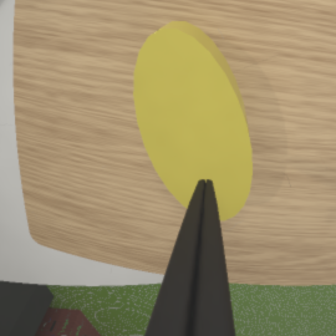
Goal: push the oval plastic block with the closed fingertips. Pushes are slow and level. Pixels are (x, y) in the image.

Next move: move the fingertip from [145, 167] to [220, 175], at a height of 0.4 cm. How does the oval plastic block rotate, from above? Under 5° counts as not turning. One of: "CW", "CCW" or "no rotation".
CCW
